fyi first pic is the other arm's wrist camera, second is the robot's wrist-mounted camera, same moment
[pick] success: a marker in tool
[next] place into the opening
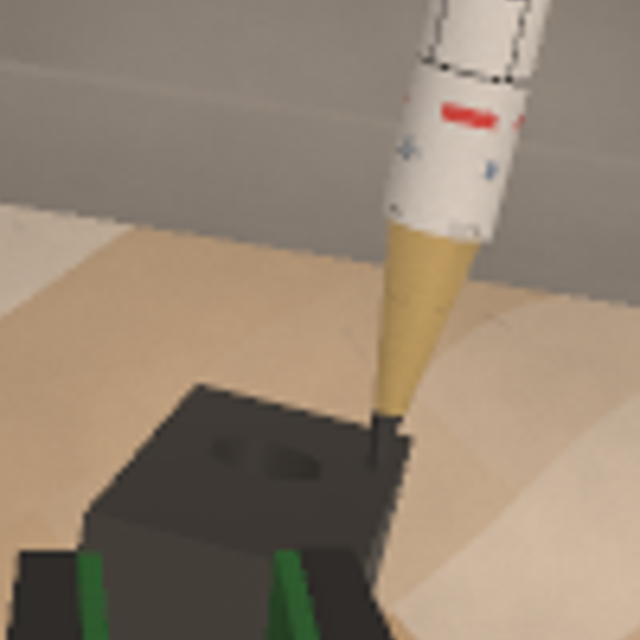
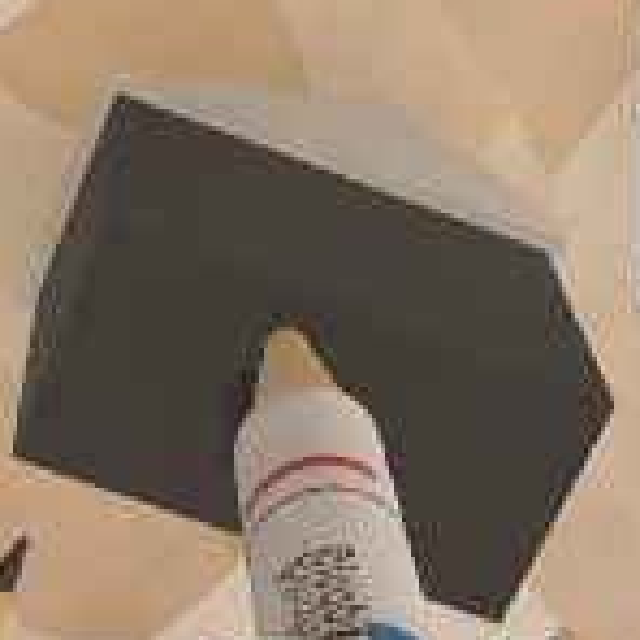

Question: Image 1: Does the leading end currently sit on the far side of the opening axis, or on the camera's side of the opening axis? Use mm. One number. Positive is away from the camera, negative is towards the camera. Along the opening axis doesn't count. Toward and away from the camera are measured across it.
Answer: 4
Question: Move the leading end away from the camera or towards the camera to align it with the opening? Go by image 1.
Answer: towards
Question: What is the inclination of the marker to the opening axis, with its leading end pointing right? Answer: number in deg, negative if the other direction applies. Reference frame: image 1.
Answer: -1
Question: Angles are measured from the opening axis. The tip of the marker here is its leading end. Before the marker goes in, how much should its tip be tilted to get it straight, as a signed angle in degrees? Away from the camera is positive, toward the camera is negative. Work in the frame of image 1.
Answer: -2°
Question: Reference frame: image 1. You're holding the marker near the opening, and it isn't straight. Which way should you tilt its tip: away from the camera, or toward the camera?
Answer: toward
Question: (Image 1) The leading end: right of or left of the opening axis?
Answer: right
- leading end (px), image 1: (373, 470)
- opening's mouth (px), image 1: (266, 459)
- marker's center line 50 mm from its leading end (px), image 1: (459, 128)
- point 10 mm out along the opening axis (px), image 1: (281, 391)
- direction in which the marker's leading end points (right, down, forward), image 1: [-0.19, 0.95, 0.23]
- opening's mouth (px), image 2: (272, 426)
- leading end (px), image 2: (279, 315)
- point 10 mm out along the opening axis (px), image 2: (276, 464)
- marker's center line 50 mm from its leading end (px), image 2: (319, 516)
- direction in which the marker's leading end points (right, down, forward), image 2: [-0.03, -0.39, 0.92]
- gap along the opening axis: 1 mm
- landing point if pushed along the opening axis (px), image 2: (279, 312)
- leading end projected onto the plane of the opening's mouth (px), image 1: (372, 474)
